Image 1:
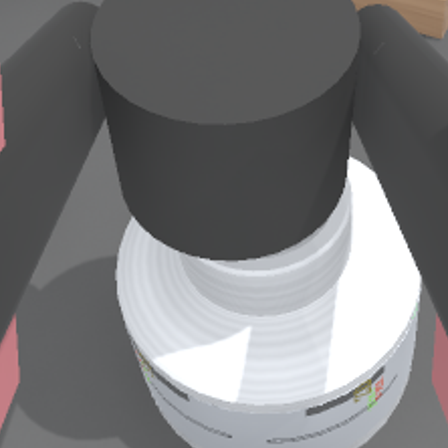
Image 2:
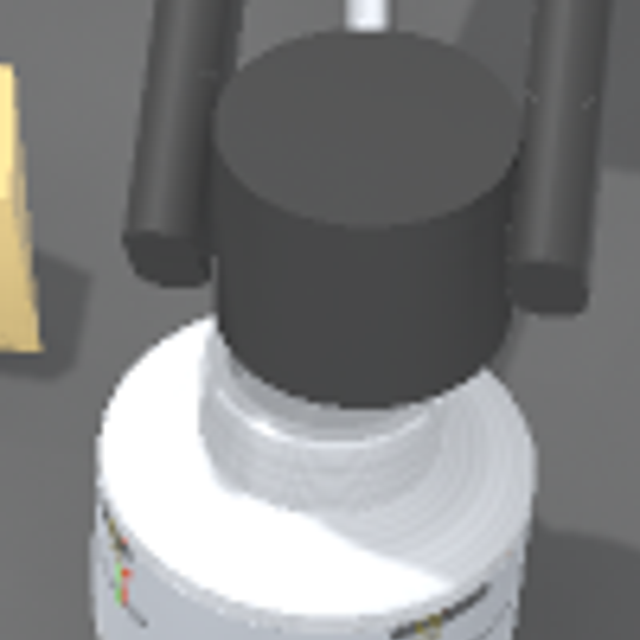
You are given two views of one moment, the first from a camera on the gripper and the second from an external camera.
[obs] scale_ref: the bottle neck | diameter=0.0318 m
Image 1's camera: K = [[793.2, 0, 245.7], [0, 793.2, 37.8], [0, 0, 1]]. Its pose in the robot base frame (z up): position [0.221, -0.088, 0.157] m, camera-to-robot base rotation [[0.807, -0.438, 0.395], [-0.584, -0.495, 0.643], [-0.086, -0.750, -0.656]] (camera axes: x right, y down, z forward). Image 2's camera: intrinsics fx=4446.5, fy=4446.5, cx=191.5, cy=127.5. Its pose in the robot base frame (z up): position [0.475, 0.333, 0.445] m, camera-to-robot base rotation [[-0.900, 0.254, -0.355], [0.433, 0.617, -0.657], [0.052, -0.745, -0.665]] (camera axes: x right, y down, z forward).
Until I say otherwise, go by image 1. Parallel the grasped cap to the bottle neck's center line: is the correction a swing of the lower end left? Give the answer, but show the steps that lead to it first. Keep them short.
Lower end at (233, 162)
30 mm back along its center line: (225, 26)
If it were straight, that would be at (212, 24)
The difference has a component of 12.6 px right
At about 7.13 px/mm, that's 12.6 / 7.13 = 1.8 mm
Its tail end leans asin(1.8 / 30) = 3° that way, so its lower end points left
=> no

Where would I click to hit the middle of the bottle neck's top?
(259, 193)

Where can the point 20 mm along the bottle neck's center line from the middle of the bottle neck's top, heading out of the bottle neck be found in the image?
(249, 113)

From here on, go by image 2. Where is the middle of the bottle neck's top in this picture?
(327, 356)

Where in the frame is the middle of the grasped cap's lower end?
(362, 308)

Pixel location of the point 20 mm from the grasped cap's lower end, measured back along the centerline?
(365, 189)

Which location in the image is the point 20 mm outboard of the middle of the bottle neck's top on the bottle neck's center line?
(339, 242)

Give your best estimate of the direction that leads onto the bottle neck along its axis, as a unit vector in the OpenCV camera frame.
[-0.05, 0.74, 0.67]

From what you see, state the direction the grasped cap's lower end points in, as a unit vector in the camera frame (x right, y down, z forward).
[0.01, 0.76, 0.65]

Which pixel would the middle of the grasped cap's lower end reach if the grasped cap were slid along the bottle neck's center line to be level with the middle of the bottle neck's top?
(356, 358)

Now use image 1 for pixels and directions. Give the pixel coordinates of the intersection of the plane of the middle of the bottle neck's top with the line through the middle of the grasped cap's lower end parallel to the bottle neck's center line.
(238, 196)
